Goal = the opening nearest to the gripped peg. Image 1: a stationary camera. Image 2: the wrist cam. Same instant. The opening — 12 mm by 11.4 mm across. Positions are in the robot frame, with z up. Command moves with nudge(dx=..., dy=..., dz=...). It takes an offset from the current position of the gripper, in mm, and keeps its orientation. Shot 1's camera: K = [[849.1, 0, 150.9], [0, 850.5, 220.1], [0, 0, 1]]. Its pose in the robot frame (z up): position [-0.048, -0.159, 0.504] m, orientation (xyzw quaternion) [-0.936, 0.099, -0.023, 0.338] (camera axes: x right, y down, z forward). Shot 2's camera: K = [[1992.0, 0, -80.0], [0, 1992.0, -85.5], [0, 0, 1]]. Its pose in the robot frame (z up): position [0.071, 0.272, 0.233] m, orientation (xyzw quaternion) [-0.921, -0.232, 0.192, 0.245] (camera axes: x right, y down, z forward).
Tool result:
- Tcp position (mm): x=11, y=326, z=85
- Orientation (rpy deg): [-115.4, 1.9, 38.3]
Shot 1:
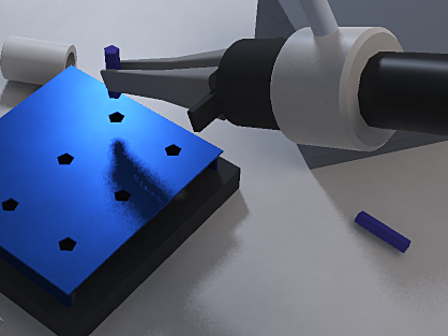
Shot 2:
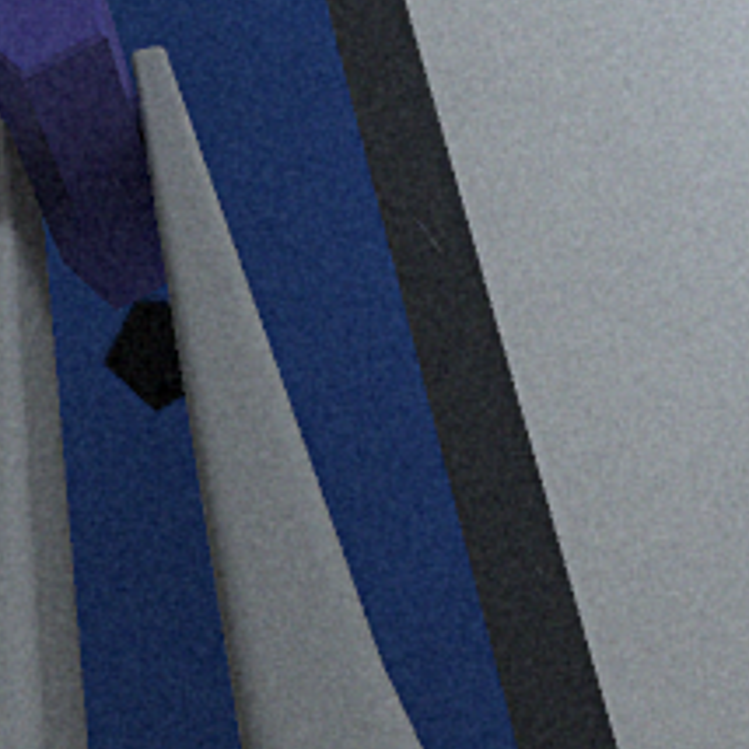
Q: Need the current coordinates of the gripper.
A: x=11, y=326, z=85
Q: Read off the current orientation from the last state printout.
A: [-115.4, 1.9, 38.3]
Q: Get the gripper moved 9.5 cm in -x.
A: nudge(dx=-95, dy=0, dz=0)
